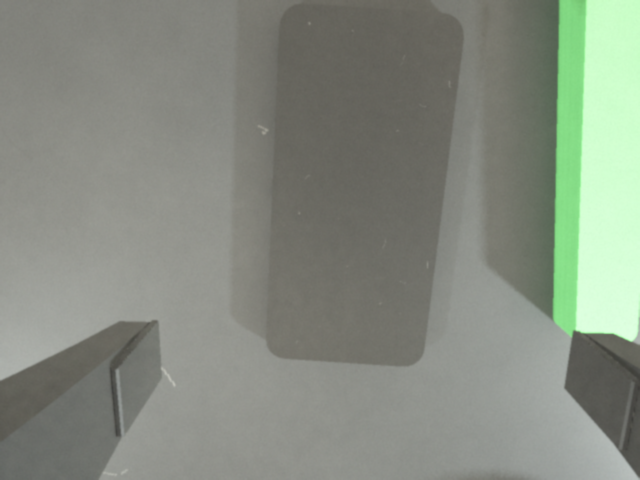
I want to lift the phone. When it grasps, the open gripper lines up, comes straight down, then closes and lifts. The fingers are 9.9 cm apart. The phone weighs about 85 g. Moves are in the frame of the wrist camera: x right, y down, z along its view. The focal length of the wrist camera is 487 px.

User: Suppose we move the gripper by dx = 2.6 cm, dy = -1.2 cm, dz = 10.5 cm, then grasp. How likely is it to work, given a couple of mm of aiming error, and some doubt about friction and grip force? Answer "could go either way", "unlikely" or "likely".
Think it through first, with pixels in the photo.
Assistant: Open fingertips: [292, 272] and [508, 276]
Their height above the table: 0.5 cm
Way in: a finger hits the phone at [289, 258].
Answer: unlikely
